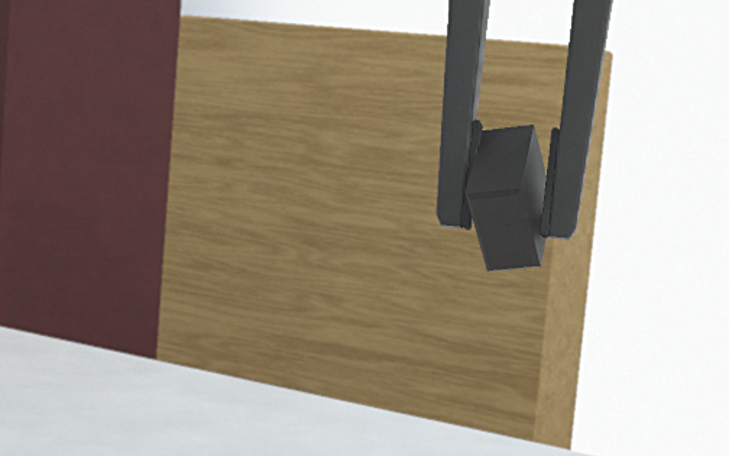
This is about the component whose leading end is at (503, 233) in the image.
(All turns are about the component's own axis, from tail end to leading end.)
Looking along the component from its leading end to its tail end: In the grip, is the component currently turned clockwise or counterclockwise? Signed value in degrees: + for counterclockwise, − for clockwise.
14
